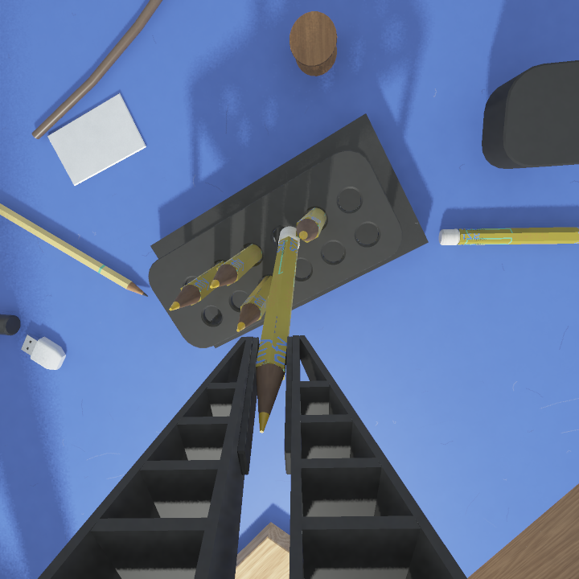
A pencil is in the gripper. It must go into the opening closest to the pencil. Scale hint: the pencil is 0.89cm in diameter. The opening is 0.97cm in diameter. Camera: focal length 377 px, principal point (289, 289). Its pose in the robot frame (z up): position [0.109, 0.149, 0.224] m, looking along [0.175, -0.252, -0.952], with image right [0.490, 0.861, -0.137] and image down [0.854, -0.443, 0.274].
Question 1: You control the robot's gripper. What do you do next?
Tilt the pencil's tail end 3.4 degrees left and 20.4 degrees up in the image, pivoting on its leading end. Move the pencil 4.2 mm left and 2.1 mm down in the image. Then guide it straight in.

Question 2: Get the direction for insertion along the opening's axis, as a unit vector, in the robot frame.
[0.00, 0.00, -1.00]

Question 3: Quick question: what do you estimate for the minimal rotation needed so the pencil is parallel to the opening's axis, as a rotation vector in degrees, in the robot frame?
[-7, -19, 0]

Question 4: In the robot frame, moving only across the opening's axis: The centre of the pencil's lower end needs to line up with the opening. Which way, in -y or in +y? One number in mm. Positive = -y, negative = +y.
4.6

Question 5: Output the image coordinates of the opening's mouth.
(282, 237)

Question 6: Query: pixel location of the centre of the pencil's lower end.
(290, 234)

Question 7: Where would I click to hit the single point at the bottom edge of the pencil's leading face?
(290, 241)

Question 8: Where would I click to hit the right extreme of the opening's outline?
(293, 237)

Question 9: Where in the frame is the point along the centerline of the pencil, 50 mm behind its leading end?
(279, 307)

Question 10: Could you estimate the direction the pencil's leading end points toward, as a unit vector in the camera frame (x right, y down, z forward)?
[0.07, -0.59, 0.80]

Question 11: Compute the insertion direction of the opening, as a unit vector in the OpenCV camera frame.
[0.14, -0.27, 0.95]

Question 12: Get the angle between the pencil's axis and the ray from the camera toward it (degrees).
28.4 degrees

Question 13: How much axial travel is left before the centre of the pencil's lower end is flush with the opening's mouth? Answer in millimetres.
Unclear from nearly end-on: about 2 to 20 mm. A side view would help.

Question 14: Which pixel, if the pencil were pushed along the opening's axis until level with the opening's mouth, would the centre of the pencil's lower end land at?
(291, 233)

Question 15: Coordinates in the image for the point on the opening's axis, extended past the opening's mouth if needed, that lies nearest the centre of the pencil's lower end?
(280, 239)

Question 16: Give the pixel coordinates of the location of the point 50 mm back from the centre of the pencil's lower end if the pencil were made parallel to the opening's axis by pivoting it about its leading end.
(268, 256)
